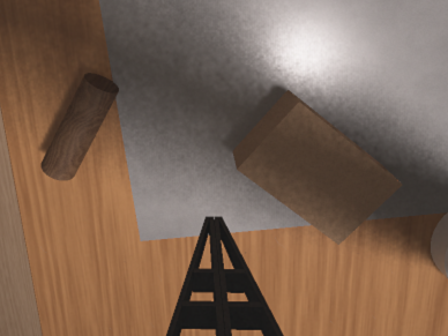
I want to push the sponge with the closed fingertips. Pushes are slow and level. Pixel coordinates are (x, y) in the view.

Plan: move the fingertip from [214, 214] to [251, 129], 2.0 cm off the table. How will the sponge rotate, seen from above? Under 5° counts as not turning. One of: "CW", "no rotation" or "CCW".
CW
